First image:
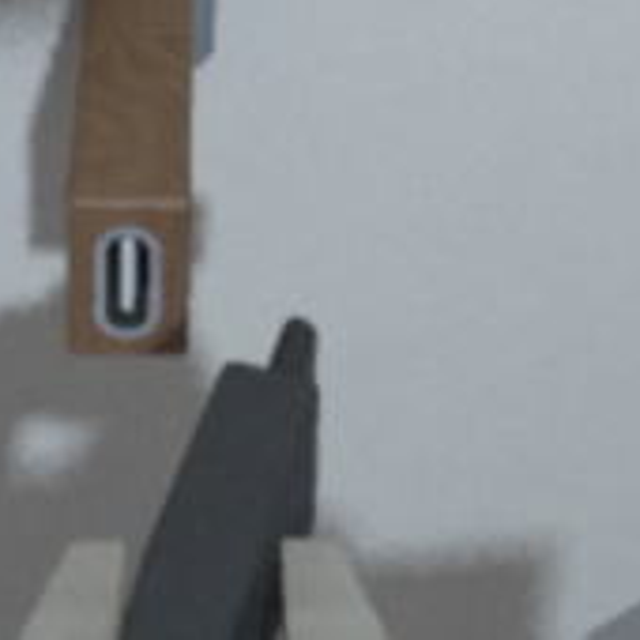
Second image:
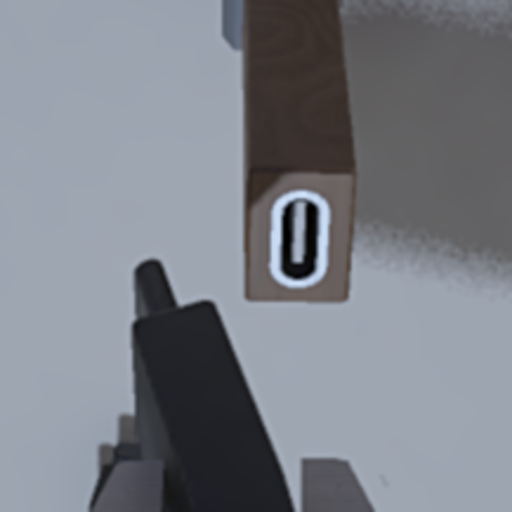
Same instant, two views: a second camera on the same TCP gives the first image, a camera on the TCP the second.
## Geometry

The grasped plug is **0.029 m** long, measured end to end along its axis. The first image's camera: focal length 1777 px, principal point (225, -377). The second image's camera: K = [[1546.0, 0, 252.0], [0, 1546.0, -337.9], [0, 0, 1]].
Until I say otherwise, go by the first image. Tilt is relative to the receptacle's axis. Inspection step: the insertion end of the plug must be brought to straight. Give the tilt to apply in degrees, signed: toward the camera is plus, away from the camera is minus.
2°
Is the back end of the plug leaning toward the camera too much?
Yes
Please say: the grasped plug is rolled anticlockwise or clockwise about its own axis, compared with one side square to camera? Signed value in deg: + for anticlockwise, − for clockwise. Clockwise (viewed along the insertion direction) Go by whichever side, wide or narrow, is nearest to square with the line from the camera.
14
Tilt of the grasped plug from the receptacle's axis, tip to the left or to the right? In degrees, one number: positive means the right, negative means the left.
18
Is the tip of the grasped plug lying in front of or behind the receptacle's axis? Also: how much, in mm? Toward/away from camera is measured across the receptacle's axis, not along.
behind, 0.8 mm
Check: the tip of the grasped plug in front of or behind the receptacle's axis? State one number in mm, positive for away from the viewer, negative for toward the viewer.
0.8
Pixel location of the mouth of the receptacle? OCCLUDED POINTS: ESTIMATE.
(127, 283)
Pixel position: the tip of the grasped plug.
(300, 360)
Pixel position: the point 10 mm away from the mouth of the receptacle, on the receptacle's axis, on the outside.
(121, 391)
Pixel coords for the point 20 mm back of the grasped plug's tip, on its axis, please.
(211, 601)
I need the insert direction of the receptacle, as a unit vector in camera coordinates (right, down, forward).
[-0.01, -0.40, 0.92]
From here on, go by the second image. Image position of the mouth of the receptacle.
(299, 239)
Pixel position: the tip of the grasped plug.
(148, 295)
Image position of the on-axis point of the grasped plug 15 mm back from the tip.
(204, 451)
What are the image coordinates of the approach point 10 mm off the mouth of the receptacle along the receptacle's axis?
(304, 333)
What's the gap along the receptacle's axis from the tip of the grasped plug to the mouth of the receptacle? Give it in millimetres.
6.7 mm
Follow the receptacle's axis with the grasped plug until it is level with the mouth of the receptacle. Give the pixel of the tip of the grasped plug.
(152, 234)
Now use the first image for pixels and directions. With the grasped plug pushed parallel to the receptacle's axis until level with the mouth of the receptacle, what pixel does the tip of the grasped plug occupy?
(295, 290)
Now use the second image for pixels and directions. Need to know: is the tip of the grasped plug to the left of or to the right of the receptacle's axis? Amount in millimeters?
left, 12.4 mm
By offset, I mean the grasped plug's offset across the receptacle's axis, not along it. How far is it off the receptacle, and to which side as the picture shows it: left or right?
12.4 mm to the left
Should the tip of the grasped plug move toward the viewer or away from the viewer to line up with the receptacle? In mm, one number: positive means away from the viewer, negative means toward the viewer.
0.6
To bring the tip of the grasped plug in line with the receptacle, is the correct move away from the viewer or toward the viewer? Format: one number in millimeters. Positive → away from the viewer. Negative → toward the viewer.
0.6
